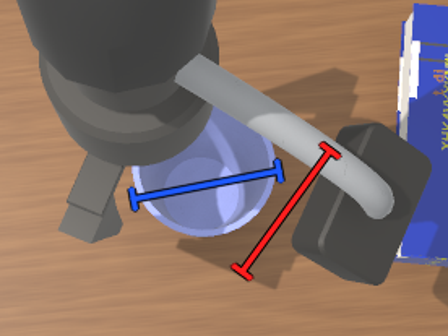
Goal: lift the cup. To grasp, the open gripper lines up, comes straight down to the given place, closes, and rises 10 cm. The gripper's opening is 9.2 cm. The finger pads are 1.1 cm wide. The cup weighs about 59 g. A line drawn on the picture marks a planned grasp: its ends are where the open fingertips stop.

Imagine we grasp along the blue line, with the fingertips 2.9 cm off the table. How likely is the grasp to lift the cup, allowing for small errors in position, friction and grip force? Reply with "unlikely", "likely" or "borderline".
likely
